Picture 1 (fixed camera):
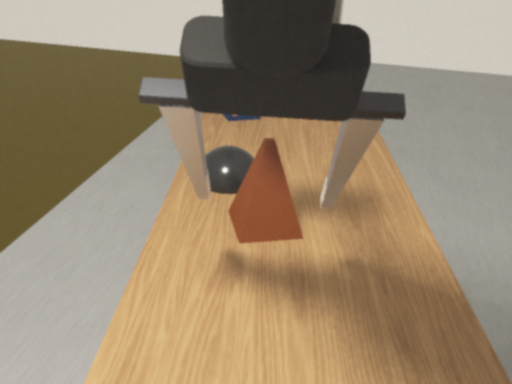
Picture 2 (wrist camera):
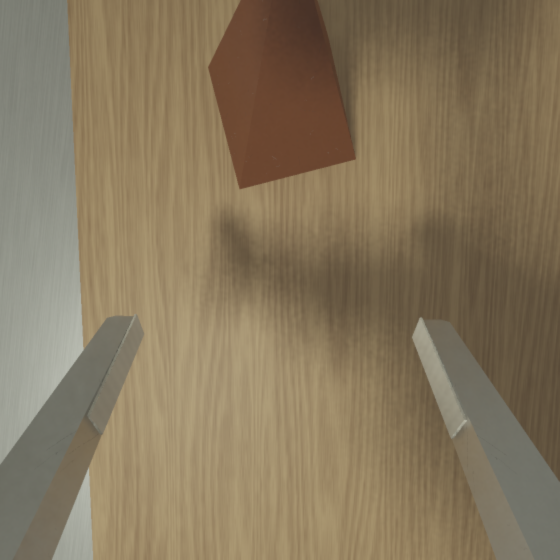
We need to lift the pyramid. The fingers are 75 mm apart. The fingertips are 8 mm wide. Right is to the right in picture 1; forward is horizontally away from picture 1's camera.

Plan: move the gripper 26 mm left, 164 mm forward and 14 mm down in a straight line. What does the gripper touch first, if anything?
Nothing
